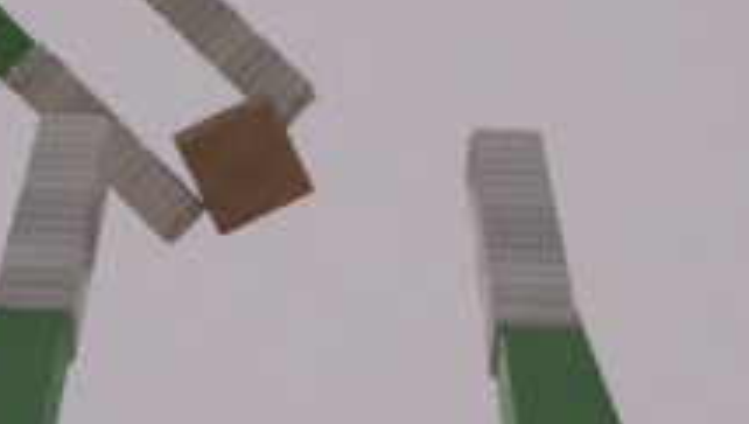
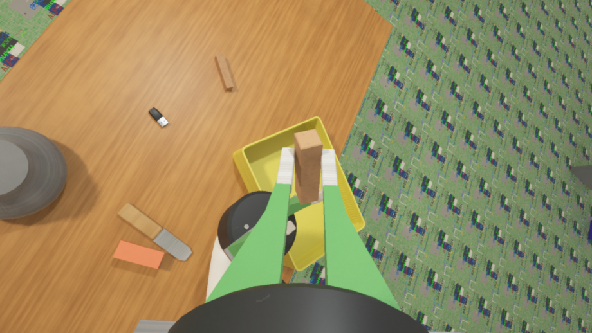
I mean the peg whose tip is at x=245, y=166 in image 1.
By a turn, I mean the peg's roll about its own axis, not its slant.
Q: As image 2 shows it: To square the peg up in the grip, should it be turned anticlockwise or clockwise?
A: Clockwise
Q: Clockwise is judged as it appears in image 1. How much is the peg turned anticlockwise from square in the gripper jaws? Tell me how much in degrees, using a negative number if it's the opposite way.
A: -20
